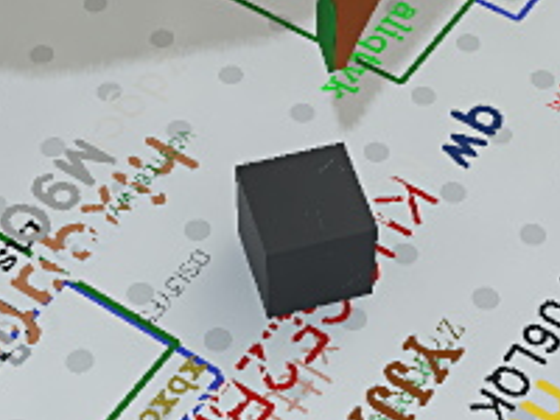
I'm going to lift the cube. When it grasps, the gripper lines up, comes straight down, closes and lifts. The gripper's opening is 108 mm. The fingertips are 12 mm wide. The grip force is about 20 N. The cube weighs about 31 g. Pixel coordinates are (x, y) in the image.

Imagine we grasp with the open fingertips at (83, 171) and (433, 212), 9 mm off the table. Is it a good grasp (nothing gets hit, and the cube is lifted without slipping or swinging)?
No
